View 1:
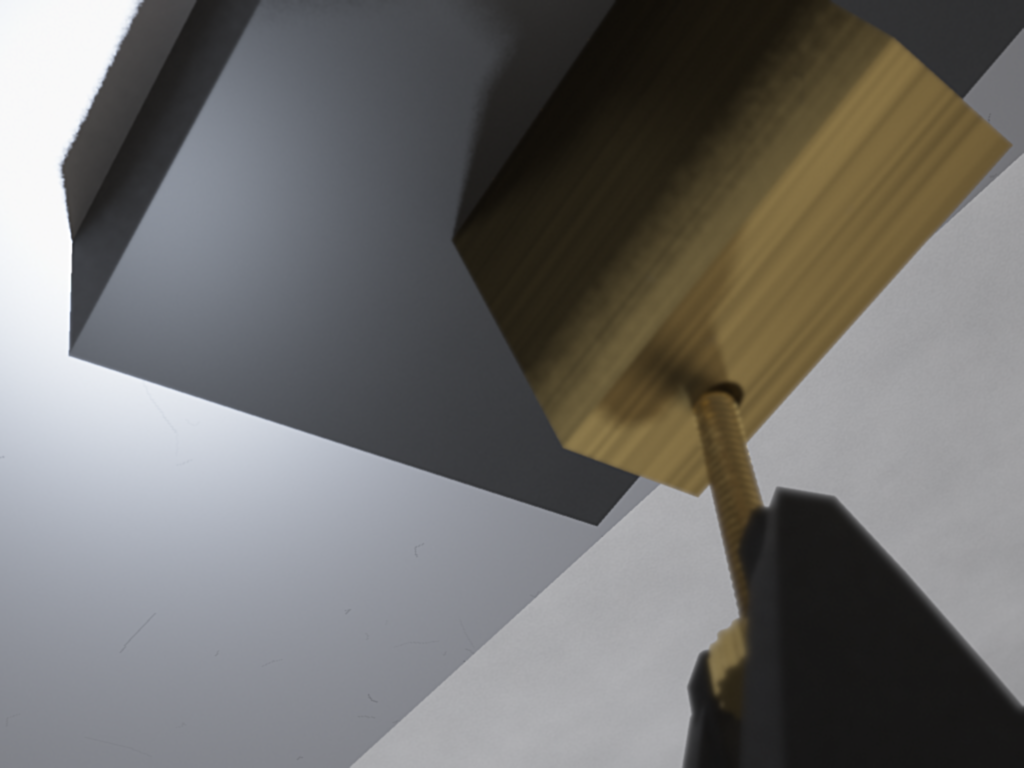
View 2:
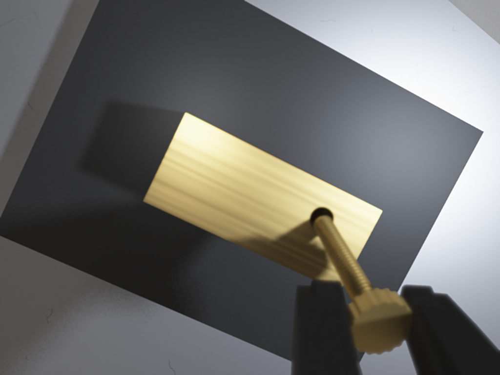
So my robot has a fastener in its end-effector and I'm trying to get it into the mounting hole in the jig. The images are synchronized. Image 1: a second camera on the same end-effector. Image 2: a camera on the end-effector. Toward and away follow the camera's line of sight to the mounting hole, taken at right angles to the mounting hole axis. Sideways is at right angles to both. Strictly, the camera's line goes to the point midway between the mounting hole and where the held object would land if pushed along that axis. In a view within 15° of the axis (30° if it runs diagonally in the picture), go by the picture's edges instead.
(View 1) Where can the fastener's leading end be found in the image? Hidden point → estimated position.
(714, 408)
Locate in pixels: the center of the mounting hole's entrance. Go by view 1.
(719, 402)
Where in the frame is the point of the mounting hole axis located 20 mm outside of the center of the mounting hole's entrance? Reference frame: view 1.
(809, 521)
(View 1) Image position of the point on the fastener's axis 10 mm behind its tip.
(729, 467)
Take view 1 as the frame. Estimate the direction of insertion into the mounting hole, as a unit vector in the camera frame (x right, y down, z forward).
[-0.31, -0.59, 0.74]
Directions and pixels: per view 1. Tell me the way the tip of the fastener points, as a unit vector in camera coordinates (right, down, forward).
[-0.01, -0.62, 0.78]
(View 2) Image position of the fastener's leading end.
(323, 224)
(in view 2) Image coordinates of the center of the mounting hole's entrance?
(321, 218)
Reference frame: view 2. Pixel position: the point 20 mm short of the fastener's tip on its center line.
(349, 271)
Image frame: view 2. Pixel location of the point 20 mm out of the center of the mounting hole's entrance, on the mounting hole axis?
(345, 238)
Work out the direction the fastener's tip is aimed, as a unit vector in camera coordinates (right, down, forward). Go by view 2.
[-0.15, -0.43, 0.89]
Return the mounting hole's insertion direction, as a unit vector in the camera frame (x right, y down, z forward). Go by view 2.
[-0.10, -0.14, 0.98]
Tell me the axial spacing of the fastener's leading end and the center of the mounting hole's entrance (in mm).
1
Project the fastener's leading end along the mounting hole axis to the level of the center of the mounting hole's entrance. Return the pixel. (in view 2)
(322, 223)
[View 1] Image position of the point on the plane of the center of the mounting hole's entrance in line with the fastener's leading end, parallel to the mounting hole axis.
(710, 404)
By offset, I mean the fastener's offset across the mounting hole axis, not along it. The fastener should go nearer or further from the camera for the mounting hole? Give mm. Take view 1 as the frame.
Further, 1 mm.
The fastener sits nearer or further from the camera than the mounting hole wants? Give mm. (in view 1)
Nearer, 1 mm.
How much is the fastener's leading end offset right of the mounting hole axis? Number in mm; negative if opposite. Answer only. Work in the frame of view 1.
-1
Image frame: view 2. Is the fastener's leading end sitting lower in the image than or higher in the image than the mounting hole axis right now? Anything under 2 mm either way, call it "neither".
neither
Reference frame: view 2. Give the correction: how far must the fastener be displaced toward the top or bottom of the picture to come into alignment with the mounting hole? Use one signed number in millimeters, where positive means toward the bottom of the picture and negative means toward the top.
-1 mm
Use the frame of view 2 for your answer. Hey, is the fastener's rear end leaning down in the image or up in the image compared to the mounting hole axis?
Down
